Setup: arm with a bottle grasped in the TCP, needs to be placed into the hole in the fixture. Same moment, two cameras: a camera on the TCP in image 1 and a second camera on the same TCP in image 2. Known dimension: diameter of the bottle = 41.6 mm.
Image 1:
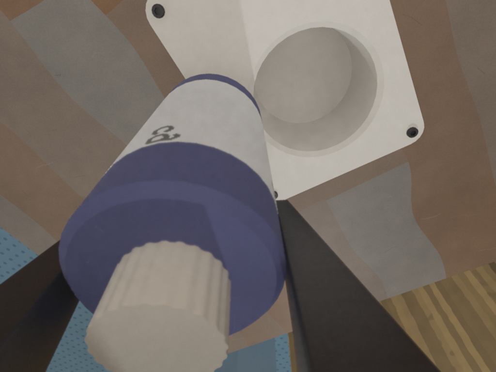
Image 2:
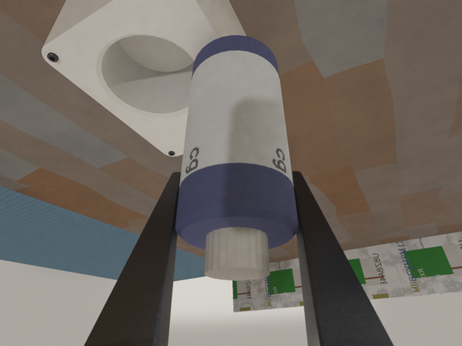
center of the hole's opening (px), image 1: (315, 97)
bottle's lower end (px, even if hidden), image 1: (212, 124)
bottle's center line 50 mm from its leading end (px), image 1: (197, 186)
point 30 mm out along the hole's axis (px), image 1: (330, 122)
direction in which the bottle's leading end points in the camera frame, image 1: [-0.02, -0.52, 0.85]
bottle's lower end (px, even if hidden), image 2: (235, 71)
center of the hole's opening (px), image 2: (153, 82)
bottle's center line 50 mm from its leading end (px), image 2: (236, 155)
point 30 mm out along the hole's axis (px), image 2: (146, 126)
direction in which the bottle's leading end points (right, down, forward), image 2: [0.00, -0.86, 0.52]
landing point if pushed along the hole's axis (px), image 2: (235, 66)
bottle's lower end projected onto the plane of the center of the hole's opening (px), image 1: (213, 121)

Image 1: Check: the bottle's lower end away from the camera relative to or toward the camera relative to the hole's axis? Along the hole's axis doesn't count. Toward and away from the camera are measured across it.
away

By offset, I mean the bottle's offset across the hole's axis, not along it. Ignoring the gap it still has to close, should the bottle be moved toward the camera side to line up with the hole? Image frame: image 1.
Yes

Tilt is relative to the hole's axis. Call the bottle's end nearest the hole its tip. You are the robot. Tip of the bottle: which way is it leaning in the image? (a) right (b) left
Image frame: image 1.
b

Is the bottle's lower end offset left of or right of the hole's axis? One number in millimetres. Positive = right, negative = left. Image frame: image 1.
-43.3

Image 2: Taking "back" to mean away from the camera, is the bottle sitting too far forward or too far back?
too far forward

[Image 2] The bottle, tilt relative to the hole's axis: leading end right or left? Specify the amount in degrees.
right, 2 deg

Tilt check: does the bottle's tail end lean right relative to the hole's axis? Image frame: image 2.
no
